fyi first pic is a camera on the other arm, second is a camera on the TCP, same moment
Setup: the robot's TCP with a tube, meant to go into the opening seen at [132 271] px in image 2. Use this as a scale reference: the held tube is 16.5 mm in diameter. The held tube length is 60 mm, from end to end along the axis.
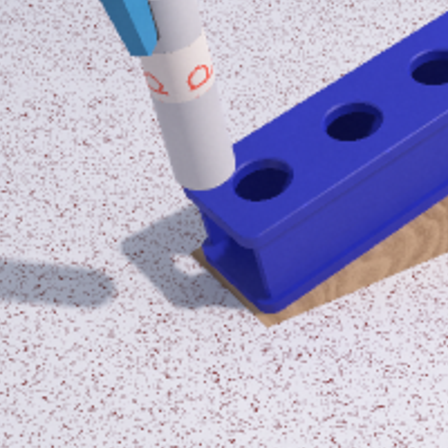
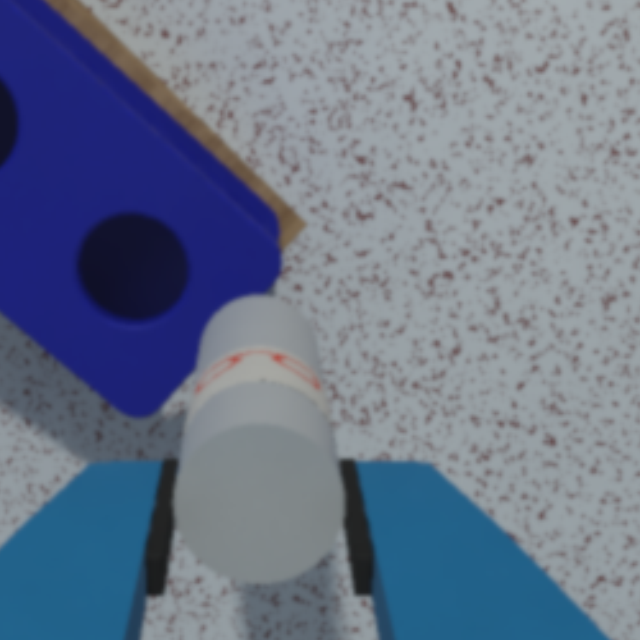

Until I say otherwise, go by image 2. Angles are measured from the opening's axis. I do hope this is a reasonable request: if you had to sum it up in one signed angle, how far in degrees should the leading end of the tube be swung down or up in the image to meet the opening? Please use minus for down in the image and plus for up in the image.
+2°
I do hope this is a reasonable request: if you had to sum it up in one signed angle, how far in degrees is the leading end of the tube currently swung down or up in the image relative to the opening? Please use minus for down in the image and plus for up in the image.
-2°
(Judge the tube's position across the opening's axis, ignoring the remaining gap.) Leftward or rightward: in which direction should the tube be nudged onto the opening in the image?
Leftward
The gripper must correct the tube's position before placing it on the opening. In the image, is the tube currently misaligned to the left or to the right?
To the right
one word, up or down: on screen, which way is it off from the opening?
down
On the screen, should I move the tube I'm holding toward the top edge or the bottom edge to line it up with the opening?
top
